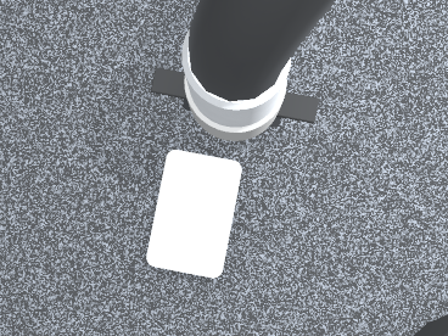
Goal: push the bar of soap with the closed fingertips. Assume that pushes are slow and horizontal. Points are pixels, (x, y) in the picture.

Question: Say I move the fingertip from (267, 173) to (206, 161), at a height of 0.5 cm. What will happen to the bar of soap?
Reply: It slides, and turns counterclockwise by about 40° (seen from above).
